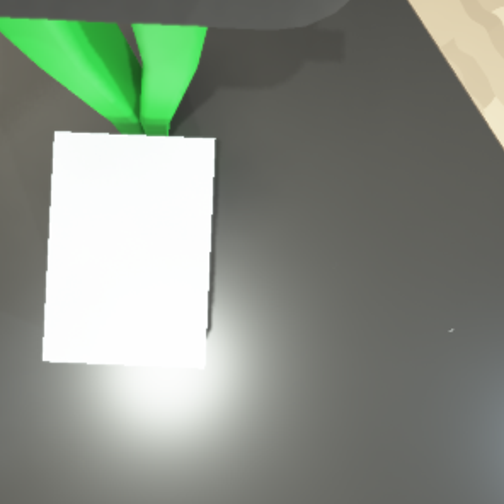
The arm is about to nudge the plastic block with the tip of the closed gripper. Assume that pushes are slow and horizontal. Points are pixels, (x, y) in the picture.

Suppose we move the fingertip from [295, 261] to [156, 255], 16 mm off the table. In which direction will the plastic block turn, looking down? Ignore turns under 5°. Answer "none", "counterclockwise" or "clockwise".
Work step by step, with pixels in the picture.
In the picture, it goes mostly left.
The center of mass is at [137, 252].
The push's line passes through the center of mass.
Pushing left, through the center of mass, slides it with almost no turn.
Answer: none
